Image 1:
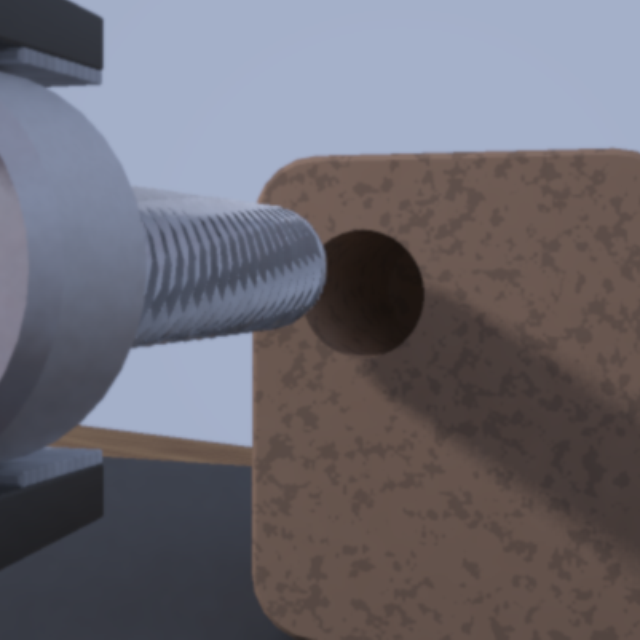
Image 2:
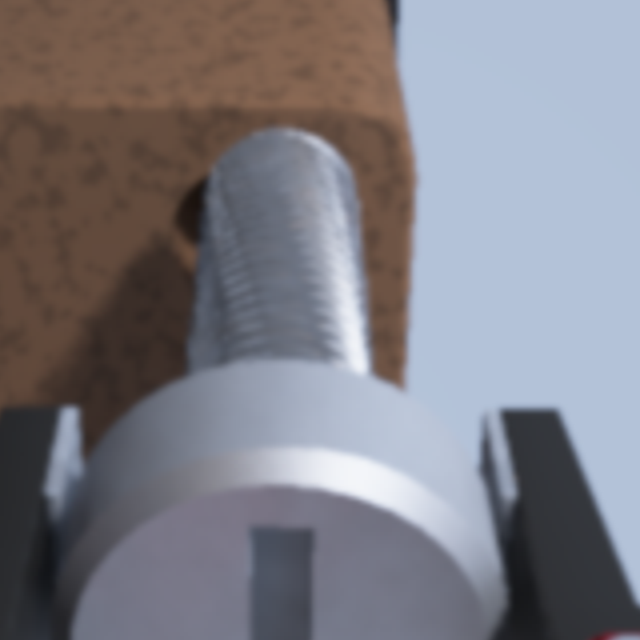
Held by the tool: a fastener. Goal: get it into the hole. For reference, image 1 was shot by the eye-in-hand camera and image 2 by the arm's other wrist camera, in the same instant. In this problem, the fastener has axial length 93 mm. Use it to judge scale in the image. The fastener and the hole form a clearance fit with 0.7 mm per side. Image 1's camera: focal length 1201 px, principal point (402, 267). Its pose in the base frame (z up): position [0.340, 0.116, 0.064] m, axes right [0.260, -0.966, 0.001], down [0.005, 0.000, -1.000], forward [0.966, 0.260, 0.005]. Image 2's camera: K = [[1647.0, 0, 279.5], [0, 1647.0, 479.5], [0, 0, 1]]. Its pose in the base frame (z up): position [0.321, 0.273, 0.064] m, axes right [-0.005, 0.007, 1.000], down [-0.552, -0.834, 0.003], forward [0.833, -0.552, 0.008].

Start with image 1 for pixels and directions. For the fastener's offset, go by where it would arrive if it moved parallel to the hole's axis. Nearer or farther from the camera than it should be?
farther
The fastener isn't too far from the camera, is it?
Yes, it is.
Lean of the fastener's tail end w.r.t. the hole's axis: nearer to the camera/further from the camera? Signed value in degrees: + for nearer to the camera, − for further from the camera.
-1
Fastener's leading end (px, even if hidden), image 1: (270, 267)
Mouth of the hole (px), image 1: (362, 293)
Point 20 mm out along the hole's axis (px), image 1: (323, 296)
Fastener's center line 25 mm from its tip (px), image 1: (202, 267)
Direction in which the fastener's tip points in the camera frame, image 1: [0.27, 0.00, 0.96]
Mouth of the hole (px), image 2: (247, 237)
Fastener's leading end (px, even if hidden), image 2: (280, 199)
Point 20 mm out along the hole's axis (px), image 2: (246, 303)
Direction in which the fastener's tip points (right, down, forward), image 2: [0.00, -0.54, 0.84]
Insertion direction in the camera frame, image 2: [-0.01, -0.55, 0.83]
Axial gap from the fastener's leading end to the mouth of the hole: 13 mm
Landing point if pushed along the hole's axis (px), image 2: (279, 161)
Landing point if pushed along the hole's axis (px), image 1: (297, 267)
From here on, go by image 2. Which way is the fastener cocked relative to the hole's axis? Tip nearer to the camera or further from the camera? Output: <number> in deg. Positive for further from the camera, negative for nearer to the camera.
+1
